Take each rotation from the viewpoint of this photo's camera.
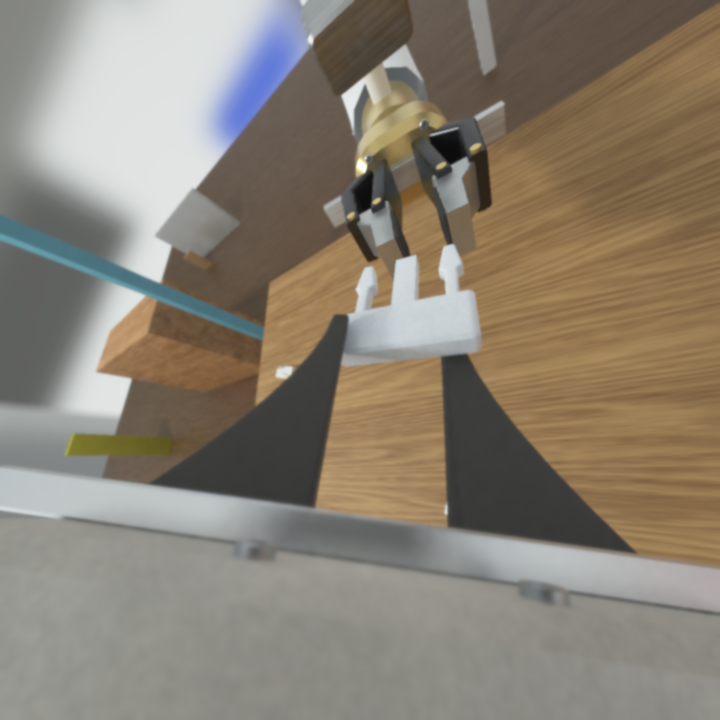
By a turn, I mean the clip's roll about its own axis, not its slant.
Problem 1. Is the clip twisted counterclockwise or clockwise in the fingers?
counterclockwise
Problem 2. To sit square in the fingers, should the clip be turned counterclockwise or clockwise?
clockwise
